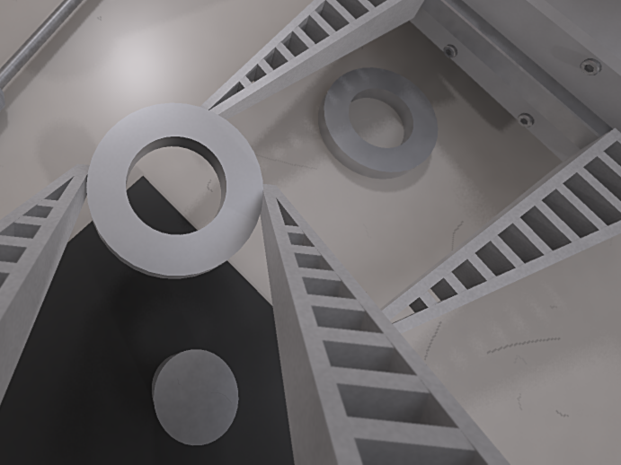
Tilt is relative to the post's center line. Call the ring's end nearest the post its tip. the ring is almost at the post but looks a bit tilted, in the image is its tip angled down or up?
its tip is angled up.

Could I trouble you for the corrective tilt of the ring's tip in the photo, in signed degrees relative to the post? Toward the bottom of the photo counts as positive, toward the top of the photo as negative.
+3°

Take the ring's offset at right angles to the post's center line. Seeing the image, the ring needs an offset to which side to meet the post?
The right

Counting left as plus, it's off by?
5.7 mm

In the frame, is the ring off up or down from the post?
up
